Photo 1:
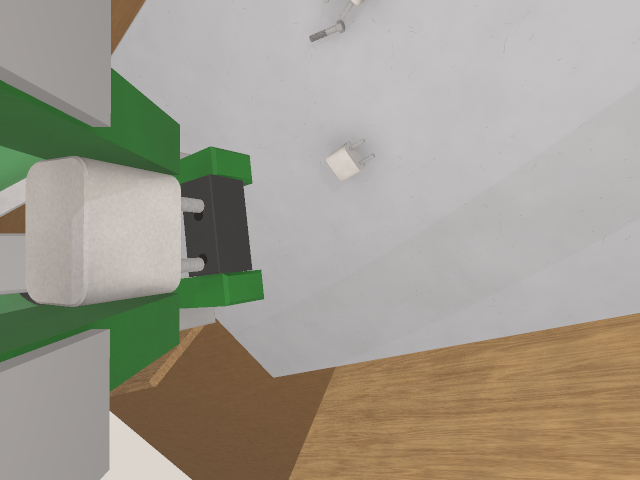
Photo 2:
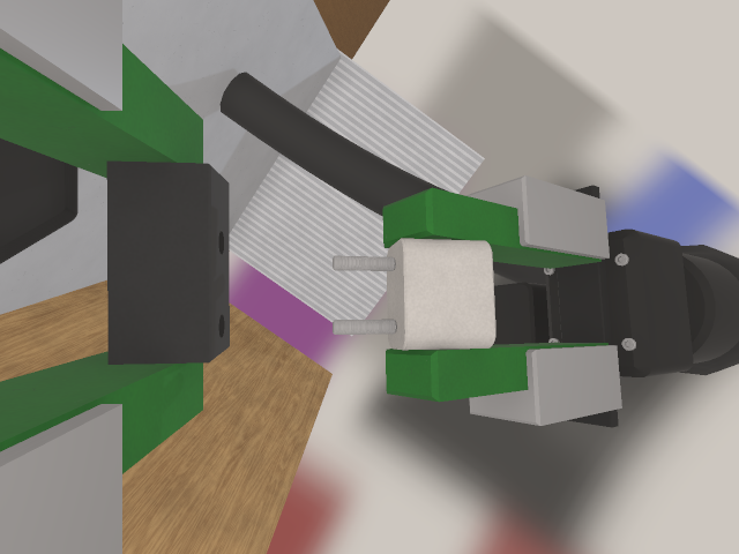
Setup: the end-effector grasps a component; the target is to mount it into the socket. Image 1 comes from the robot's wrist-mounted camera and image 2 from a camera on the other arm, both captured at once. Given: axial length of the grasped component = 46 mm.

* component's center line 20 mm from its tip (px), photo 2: [398, 295]
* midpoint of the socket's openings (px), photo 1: [200, 237]
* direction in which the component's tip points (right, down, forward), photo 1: [0.42, 0.01, 0.91]
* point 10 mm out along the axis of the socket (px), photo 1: [181, 236]
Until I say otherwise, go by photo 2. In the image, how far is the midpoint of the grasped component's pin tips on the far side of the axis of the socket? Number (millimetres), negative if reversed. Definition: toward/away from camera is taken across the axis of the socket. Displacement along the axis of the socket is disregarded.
+28.0
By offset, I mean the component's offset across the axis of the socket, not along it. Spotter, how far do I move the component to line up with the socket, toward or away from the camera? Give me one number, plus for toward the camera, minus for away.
+28.0 mm
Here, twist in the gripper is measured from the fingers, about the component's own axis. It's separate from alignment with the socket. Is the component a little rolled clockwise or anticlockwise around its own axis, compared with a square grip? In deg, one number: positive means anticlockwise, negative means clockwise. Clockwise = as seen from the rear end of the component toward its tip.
0
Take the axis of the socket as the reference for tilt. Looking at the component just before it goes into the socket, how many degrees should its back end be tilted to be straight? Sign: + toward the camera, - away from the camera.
+6°
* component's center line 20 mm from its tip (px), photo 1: [150, 234]
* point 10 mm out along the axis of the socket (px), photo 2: [266, 284]
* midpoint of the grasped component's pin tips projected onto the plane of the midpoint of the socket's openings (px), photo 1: [252, 236]
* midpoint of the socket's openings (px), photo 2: [221, 284]
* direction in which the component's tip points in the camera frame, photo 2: [-0.98, -0.01, -0.19]
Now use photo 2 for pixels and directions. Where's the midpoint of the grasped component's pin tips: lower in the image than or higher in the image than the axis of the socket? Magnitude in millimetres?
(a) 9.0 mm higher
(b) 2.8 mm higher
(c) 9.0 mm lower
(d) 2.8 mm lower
d
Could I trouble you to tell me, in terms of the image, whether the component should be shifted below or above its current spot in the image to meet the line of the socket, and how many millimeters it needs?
Above, 2.8 mm
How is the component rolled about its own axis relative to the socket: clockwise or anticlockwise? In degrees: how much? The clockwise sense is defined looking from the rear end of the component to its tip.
clockwise, 8 degrees
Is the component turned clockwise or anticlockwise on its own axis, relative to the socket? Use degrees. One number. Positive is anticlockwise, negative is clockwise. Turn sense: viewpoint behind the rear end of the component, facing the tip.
-8
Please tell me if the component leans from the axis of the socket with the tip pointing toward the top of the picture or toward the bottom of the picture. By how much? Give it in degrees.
up, 1 degree
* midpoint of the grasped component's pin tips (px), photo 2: [333, 294]
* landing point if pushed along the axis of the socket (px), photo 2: [243, 295]
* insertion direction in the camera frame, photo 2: [-1.00, 0.00, -0.10]
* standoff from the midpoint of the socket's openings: 25.8 mm
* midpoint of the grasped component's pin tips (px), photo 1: [200, 235]
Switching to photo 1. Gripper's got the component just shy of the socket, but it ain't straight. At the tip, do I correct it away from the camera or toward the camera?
Toward
